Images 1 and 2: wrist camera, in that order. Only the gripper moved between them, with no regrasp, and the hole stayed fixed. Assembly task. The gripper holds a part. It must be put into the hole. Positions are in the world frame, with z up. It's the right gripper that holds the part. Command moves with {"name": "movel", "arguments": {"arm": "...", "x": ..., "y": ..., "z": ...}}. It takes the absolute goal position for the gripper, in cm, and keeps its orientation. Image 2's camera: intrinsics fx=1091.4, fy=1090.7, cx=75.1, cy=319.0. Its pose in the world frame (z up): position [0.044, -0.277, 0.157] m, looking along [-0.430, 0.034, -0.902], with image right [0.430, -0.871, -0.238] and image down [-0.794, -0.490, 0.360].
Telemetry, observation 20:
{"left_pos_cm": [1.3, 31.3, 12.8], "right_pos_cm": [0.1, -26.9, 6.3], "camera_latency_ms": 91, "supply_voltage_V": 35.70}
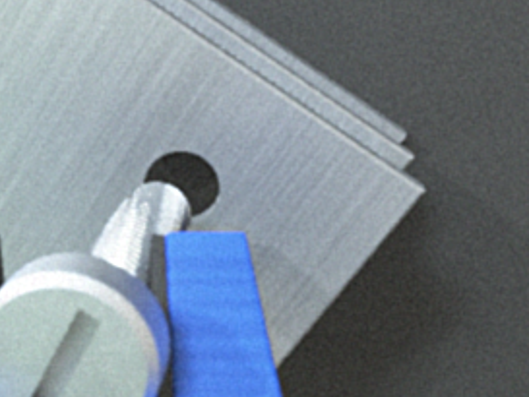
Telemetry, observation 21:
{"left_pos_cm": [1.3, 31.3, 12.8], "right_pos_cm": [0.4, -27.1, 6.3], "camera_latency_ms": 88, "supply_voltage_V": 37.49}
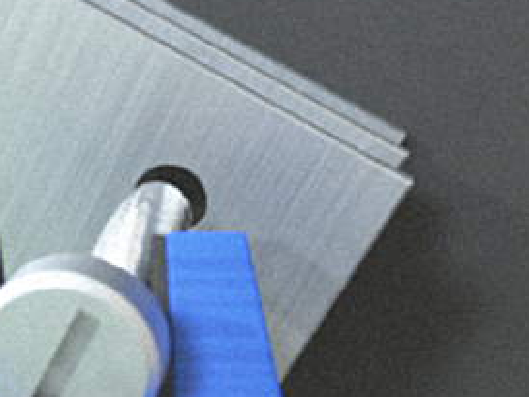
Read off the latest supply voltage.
37.49 V

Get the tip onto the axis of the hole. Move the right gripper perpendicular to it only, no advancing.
{"name": "movel", "arguments": {"arm": "right", "x": 0.3, "y": -27.1, "z": 6.3}}
